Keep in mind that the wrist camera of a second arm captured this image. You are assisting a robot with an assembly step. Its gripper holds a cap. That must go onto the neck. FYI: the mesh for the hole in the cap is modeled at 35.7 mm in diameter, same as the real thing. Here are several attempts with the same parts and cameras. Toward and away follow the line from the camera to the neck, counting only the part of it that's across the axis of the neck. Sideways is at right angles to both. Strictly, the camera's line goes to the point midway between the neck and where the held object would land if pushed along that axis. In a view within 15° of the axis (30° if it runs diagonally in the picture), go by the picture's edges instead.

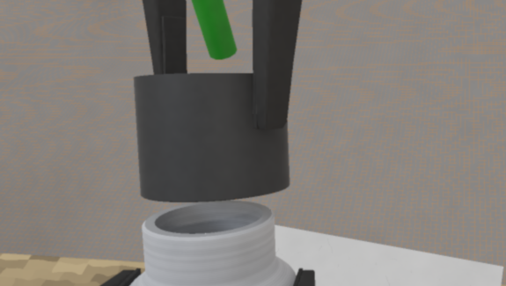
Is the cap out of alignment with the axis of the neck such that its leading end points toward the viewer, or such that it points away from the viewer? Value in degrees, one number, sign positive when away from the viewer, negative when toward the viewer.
-5
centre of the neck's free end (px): [210, 216]

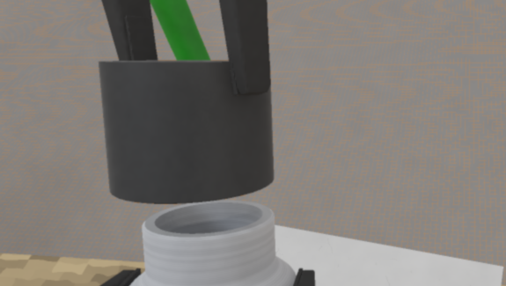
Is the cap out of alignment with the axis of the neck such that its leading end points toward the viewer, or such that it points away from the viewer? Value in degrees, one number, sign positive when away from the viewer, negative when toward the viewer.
0
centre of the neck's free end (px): [210, 216]

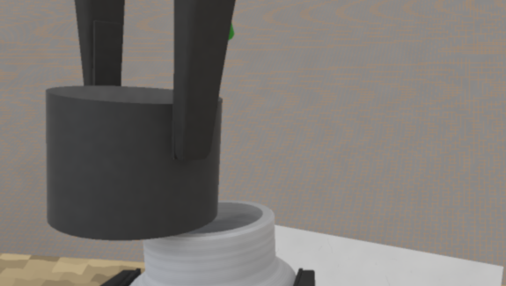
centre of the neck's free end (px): [210, 216]

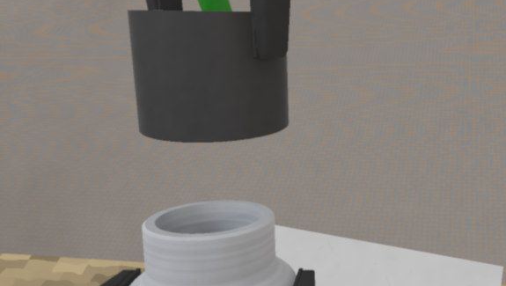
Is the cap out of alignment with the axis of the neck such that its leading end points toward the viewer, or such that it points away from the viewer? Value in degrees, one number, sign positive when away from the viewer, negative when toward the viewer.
4
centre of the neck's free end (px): [210, 216]

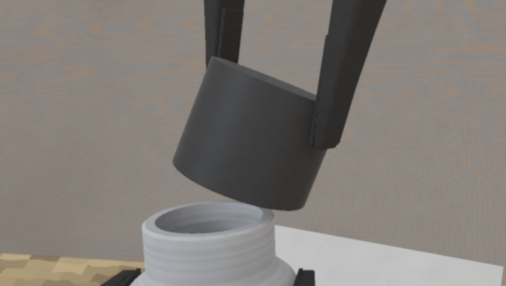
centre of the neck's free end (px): [210, 216]

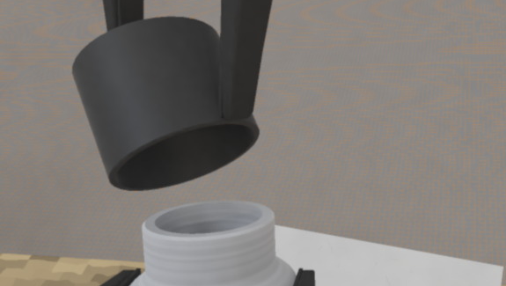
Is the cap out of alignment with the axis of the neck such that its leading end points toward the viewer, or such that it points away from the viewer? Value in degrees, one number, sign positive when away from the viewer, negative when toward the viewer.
-31
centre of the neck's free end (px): [210, 216]

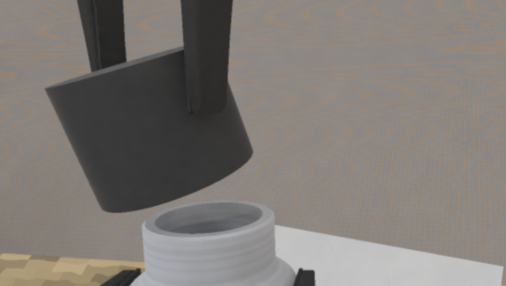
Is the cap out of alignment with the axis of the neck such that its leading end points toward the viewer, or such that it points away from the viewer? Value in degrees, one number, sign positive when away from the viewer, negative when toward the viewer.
2
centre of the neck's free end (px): [210, 216]

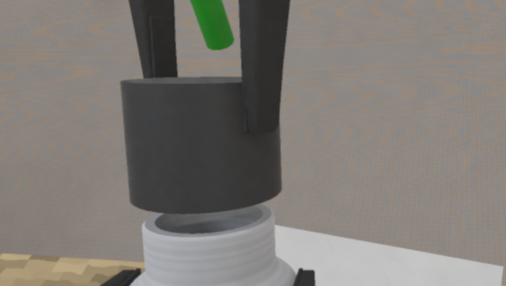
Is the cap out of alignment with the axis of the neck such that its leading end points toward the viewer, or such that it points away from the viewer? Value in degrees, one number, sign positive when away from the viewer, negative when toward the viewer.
0
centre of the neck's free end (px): [210, 216]
